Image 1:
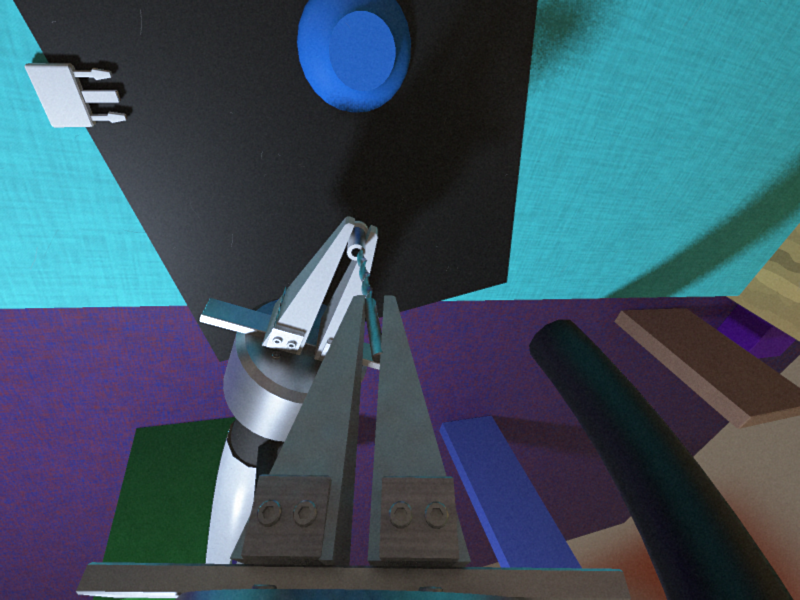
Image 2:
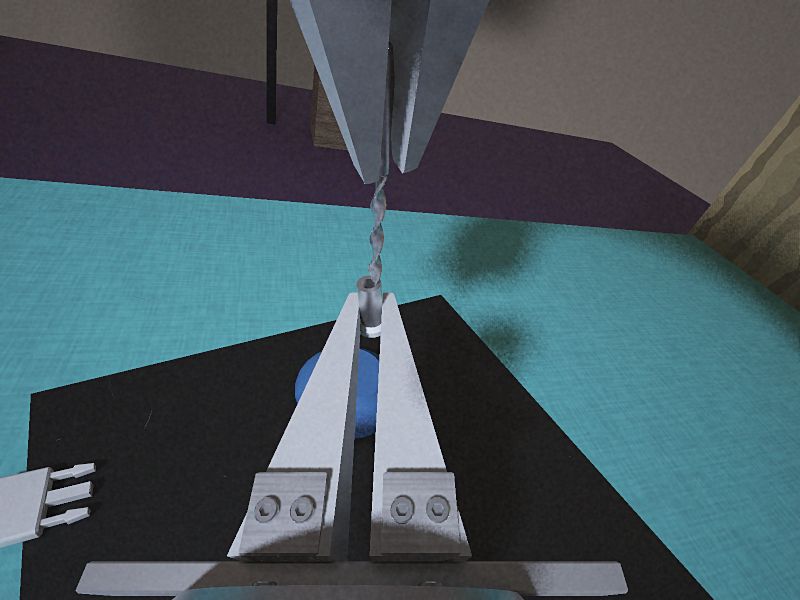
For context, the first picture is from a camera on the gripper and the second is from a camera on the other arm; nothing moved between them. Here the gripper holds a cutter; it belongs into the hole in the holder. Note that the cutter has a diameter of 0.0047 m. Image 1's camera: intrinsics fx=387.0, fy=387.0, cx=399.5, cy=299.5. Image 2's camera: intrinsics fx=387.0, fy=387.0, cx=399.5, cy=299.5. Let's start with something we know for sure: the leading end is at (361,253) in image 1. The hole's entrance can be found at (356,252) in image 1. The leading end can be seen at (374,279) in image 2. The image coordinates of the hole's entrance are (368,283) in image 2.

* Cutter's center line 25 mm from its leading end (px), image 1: (366,283)
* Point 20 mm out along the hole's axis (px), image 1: (355,275)
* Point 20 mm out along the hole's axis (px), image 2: (365,236)
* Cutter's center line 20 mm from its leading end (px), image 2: (377,229)
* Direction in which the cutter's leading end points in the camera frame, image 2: [-0.08, 0.73, 0.68]
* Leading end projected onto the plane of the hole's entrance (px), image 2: (374,281)
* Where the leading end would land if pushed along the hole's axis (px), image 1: (361,252)

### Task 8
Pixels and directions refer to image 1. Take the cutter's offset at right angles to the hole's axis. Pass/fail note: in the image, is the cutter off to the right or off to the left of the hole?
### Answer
Off to the right

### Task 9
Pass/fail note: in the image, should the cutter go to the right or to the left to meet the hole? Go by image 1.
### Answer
To the left
